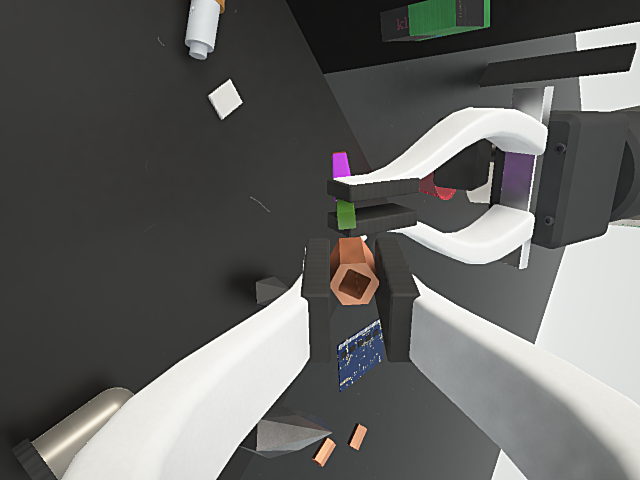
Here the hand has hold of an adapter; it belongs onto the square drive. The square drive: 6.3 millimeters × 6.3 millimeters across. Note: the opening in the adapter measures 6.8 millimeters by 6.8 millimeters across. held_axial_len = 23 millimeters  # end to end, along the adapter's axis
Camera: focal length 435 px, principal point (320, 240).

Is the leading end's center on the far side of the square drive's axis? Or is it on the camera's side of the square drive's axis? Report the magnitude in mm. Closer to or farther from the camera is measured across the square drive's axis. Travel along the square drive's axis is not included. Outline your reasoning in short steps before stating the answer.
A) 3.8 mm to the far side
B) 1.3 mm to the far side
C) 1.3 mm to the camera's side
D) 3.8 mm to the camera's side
Leading end at (350, 255), square drive at (346, 220)
Gap along the axis ≈ 22.0 mm
Pushed straight on, it lands at (347, 230)
Its miss has a component of 9.9 px away from the camera
Scale that way ≈ 2.64 px/mm
Offset = 9.9 / 2.64 = 3.8 mm
Answer: A
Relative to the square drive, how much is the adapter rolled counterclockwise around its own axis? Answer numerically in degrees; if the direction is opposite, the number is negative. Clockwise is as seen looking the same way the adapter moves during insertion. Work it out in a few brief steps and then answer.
Across its leading end, its midline runs from (334, 247) to (367, 262)
Matched to the square drive, that would run from (332, 256) to (369, 253)
So it's rolled about 32° clockwise
Answer: -32
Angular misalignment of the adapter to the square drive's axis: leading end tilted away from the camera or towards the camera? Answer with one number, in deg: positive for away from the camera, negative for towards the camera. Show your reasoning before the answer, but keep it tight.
If it were straight, the adapter would be seen about 24° from end-on
It's seen about 19° from end-on
Its tail end leans 24 - 19 = 5° towards the camera, so its leading end points away from the camera
Answer: 5
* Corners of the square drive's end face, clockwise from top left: (336, 212), (354, 211), (356, 228), (338, 229)
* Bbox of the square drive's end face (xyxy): [336, 211, 356, 229]
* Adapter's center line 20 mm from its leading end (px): (353, 279)
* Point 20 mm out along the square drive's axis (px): (349, 241)
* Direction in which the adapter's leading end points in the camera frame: [0.03, -0.29, 0.96]
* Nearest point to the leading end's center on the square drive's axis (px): (349, 243)
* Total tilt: 5 deg
